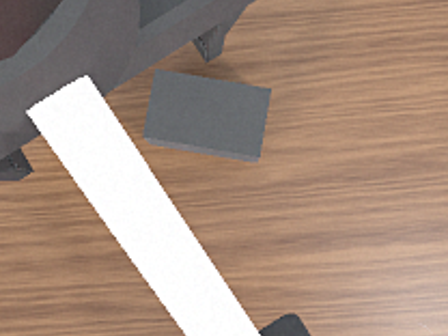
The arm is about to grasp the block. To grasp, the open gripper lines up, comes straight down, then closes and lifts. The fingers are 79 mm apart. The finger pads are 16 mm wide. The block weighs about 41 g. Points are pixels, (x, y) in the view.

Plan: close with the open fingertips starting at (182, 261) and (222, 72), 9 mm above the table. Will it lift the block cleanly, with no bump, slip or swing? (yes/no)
yes
